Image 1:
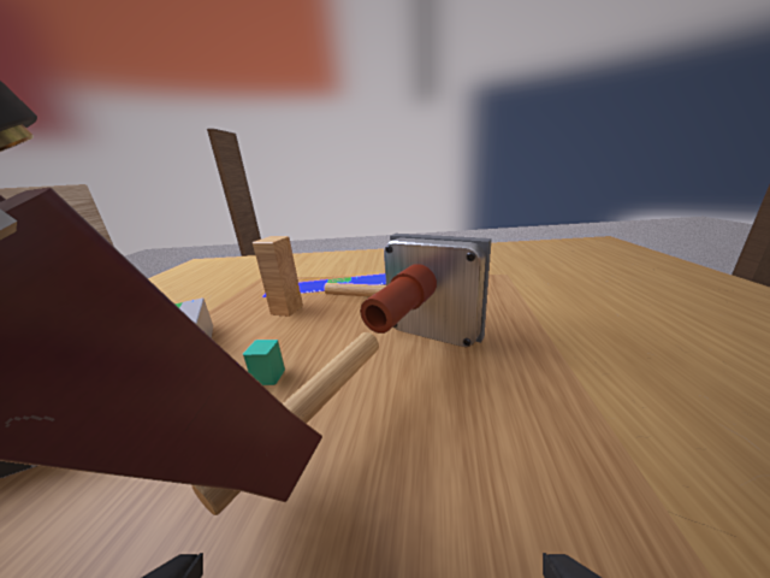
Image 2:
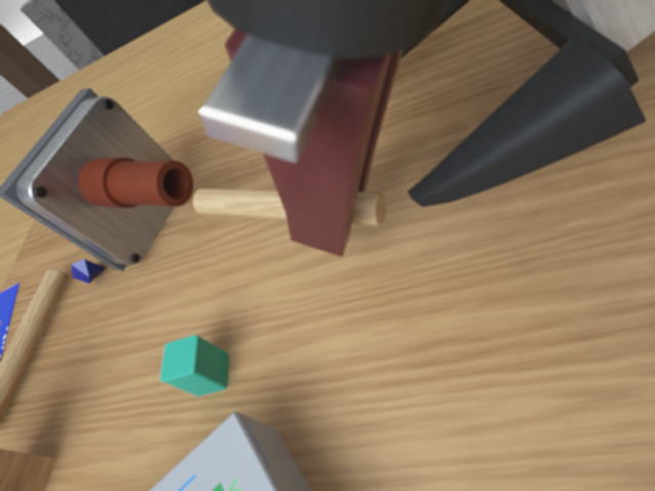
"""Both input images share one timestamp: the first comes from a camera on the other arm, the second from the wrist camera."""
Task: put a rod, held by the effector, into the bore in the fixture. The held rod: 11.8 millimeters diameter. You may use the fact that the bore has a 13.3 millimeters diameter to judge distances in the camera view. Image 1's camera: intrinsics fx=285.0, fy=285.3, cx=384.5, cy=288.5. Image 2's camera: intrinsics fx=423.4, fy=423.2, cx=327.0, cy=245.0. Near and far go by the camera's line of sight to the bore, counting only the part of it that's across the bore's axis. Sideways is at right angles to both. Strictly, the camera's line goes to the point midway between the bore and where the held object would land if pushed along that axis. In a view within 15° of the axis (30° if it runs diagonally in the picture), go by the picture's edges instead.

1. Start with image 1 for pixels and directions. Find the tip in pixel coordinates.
(370, 341)

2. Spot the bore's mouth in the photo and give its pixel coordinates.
(375, 316)

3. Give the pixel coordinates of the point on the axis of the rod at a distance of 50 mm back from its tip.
(298, 410)

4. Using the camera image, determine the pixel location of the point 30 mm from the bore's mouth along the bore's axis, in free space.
(337, 346)

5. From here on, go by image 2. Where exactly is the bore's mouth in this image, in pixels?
(175, 183)

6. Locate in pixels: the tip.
(201, 201)

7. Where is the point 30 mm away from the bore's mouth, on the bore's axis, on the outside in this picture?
(227, 184)

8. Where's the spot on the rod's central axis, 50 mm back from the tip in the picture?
(295, 205)

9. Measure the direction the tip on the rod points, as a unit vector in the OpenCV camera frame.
[-0.88, -0.08, 0.47]

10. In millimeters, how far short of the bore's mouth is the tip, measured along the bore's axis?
6.3 mm

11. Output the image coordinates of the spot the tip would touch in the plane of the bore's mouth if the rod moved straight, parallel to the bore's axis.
(192, 200)

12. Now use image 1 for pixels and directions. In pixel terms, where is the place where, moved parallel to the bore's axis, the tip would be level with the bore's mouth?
(376, 335)

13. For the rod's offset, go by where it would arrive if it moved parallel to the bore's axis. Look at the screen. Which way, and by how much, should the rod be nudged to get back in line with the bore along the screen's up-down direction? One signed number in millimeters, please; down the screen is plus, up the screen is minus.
-8.0 mm

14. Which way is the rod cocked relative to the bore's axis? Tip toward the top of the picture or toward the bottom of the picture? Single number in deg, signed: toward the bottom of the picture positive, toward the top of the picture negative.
-1

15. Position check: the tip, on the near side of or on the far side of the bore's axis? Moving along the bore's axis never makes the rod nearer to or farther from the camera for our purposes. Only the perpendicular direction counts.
far side

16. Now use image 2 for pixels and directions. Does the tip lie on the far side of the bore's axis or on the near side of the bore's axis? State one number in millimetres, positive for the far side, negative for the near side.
9.1

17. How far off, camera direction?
9.1 mm too far from the camera.
